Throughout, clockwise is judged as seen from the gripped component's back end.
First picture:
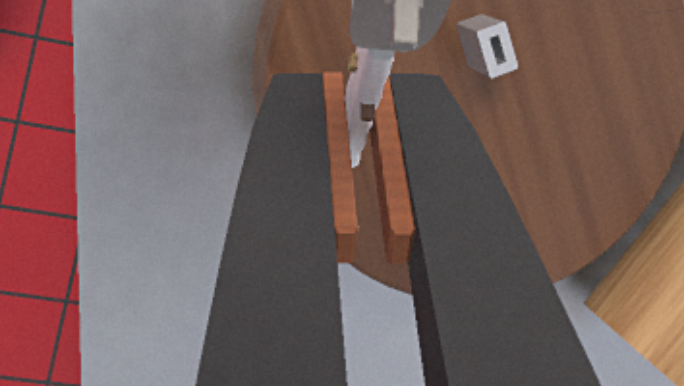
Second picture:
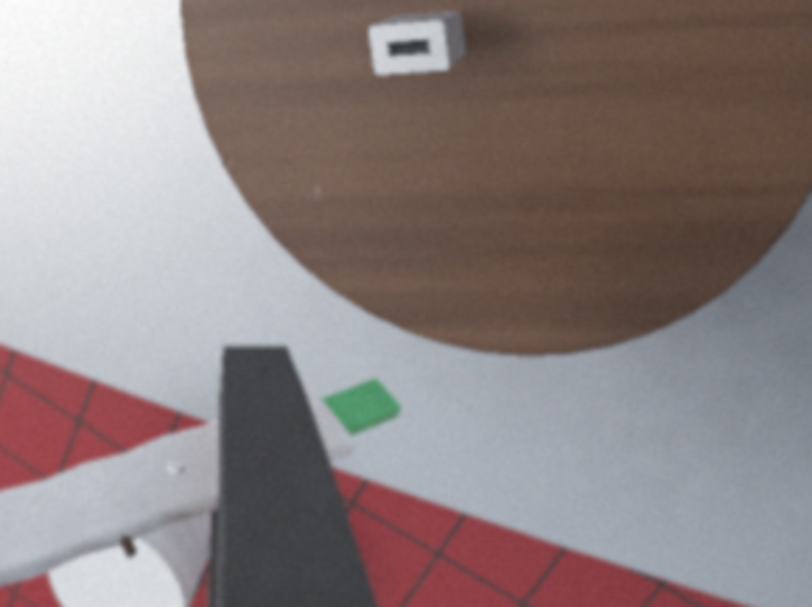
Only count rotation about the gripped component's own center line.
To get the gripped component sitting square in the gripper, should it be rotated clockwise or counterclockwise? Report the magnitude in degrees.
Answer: Counterclockwise, 6 degrees
